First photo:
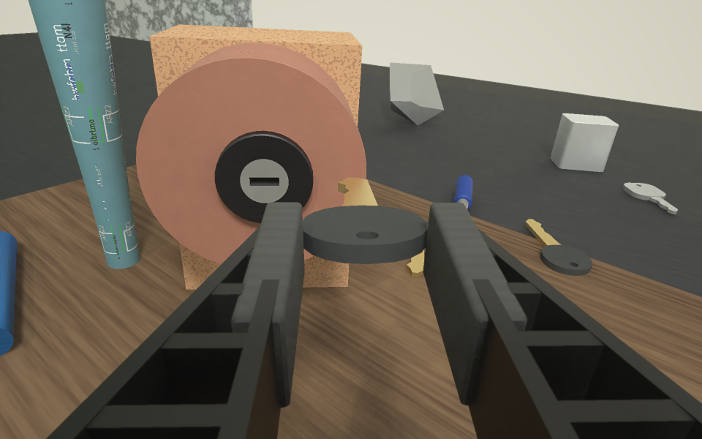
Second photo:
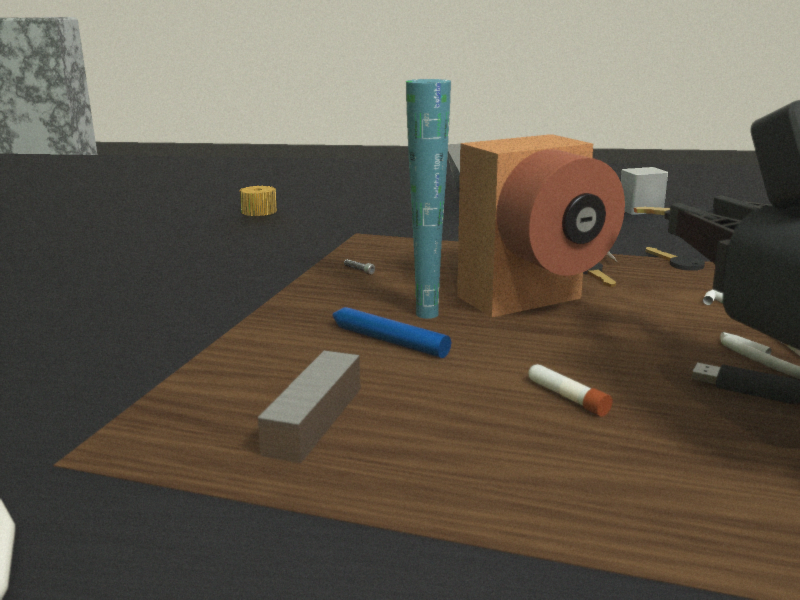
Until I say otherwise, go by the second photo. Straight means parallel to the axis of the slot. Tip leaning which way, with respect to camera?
Away from the camera.

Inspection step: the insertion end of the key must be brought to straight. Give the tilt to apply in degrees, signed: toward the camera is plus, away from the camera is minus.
6°

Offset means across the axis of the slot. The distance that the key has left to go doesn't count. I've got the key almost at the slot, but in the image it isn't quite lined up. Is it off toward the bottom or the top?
top

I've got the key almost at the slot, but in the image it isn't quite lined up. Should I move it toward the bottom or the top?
bottom

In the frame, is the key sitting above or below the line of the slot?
Above

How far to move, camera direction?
21.0 mm toward the camera.

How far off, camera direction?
21.0 mm too far from the camera.

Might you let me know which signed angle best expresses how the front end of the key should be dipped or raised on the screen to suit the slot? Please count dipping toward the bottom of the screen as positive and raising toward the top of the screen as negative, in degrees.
-9°

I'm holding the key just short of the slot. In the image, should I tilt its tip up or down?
Up
